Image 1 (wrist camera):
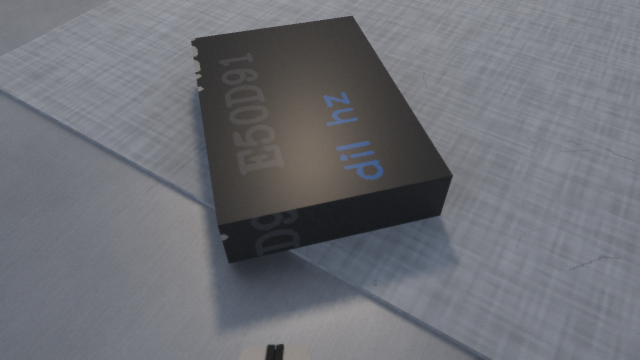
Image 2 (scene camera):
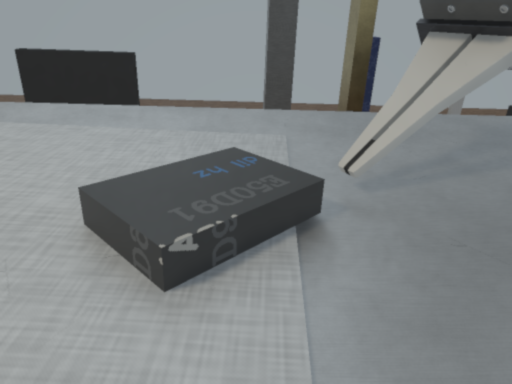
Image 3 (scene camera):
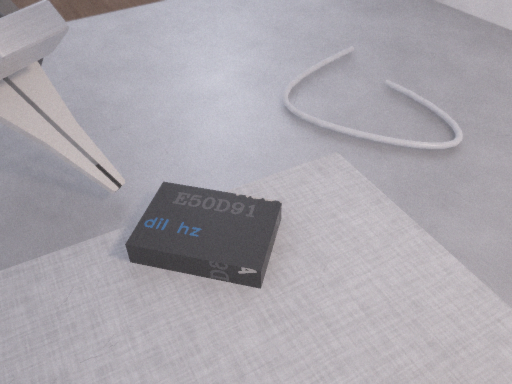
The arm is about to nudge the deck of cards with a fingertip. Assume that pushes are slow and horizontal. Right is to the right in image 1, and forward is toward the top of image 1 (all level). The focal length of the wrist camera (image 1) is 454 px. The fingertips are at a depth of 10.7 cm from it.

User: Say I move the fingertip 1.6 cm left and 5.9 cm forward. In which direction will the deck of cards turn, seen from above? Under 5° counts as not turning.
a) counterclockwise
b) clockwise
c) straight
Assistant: b
